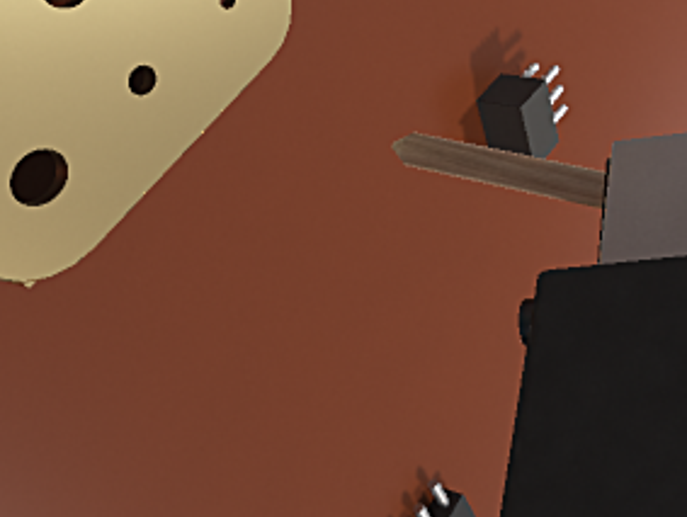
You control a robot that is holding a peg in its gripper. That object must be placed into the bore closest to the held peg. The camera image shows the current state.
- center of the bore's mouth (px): [142, 80]
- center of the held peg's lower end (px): [395, 145]
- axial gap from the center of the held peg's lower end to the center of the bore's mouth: 59 mm
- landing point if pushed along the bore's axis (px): [125, 97]
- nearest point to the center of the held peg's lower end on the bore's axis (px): [409, 125]
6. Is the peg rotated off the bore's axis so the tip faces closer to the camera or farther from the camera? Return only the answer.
closer
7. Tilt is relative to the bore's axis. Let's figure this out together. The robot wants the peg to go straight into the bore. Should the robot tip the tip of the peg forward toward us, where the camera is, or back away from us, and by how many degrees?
Back away from us, 2 degrees.
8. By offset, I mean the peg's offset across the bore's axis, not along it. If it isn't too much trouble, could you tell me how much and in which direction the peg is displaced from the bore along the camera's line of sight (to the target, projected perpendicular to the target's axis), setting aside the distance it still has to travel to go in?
2 mm toward the camera
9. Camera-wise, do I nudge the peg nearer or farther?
farther
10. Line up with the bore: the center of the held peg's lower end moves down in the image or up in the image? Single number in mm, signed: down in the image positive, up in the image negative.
-4
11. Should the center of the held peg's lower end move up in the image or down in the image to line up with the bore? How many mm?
up, 4 mm
